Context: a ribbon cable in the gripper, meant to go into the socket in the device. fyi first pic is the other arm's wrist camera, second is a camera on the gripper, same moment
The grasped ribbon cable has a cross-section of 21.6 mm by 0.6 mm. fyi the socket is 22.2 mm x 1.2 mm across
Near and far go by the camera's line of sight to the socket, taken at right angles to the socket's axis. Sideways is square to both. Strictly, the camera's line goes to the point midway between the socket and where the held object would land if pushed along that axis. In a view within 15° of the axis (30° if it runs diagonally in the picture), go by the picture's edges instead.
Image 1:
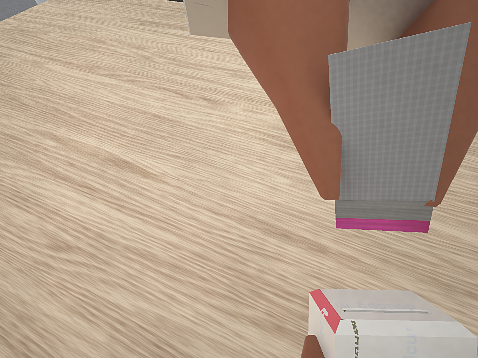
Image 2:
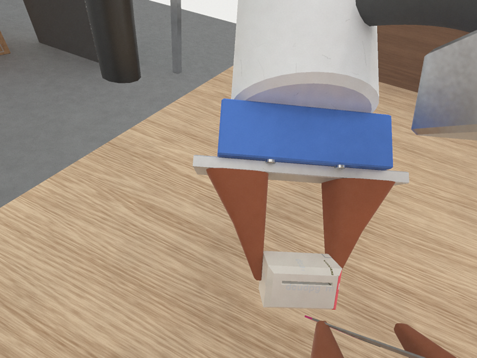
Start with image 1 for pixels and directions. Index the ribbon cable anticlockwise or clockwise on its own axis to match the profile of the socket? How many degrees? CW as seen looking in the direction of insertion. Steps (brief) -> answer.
Across its tip, its midline runs from (337,227) to (426,231)
Matched to the socket, that would run from (340,237) to (417,221)
So it's rolled about 22° clockwise
So: anticlockwise, 22°

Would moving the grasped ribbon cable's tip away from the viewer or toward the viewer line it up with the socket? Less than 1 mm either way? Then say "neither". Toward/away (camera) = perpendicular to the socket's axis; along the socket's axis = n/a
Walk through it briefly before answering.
Image 1: tip at (378,229), socket at (385,310)
Image 2: tip at (330,326), socket at (307,283)
Let g be the gap along the axis, d the offset away from image 1's camera, and s the offset to the right in image 1
s ≈ -2.0 mm
In image 1 it looks 19.6 mm out along the axis: 0.9 g + 0.43 d + 0.01 s = 19.6
In image 2 it looks -0.8 mm across the axis (right is positive): -0.93 d - 0.38 s = -0.8
Solving: g = 21.0 mm, d = 1.7 mm
So: toward

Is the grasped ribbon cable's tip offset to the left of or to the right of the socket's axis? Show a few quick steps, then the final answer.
Tip at (378,229), socket at (385,310)
Gap along the axis ≈ 20.9 mm
Pushed straight in, it lands at (377,305)
Its miss has a component of 8.9 px to the left
Scale that way ≈ 4.53 px/mm
Offset = 8.9 / 4.53 = 2.0 mm
So: left

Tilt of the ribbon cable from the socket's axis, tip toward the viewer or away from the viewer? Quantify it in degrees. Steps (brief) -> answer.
If it were straight, the ribbon cable would be seen about 80° from end-on
It's seen about 48° from end-on
Its rear end leans 80 - 48 = 32° toward the viewer, so its tip points away from the viewer
So: away, 32°

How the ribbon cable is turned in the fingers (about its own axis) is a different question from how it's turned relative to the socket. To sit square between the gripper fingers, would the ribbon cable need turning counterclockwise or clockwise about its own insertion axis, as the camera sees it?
Counterclockwise

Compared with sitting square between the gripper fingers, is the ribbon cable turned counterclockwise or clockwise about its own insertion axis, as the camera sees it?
Clockwise

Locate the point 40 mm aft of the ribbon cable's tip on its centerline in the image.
(389,74)

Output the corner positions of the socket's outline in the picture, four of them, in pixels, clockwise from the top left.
(342,308), (426,310), (429,312), (344,311)

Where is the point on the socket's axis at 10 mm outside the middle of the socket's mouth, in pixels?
(386,272)

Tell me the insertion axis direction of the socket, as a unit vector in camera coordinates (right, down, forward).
[-0.02, 1.00, 0.00]

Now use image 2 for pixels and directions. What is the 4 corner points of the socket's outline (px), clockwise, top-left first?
(282,281), (332,283), (331,285), (281,283)

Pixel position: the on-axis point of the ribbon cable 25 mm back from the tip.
(401,352)

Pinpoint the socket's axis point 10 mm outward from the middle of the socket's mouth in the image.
(316,299)

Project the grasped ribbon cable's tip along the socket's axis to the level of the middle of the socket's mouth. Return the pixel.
(308,288)
